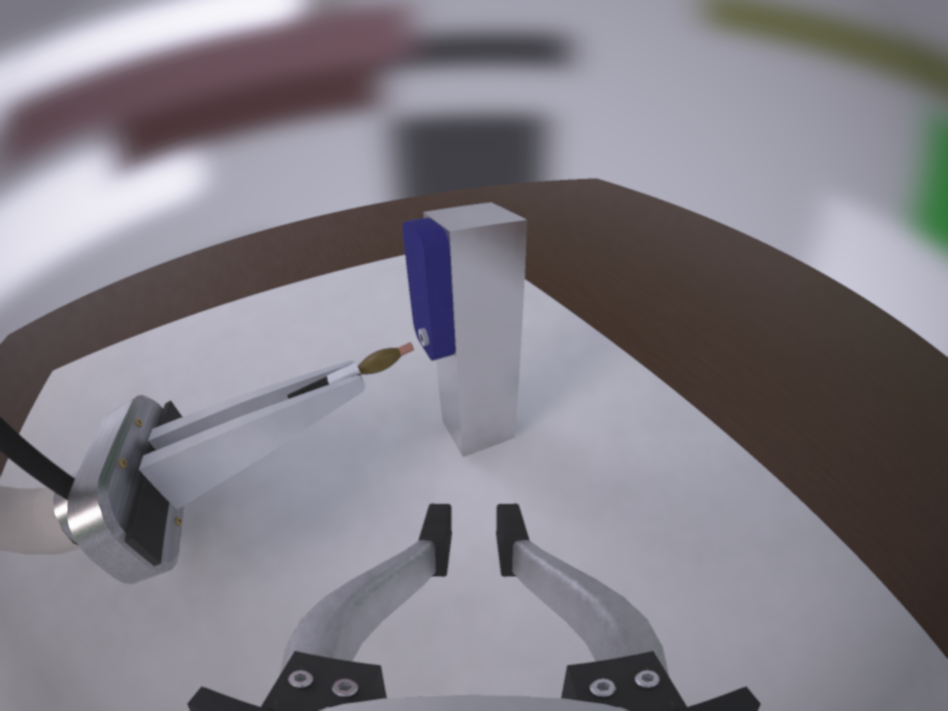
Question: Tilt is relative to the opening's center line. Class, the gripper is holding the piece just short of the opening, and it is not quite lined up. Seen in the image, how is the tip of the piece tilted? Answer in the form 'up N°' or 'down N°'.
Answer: up 9°

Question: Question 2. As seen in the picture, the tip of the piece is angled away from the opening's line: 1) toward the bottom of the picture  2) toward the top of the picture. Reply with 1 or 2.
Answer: 2

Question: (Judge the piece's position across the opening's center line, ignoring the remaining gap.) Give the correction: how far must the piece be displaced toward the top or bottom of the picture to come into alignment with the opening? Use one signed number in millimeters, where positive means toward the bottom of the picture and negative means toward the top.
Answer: -2.8 mm
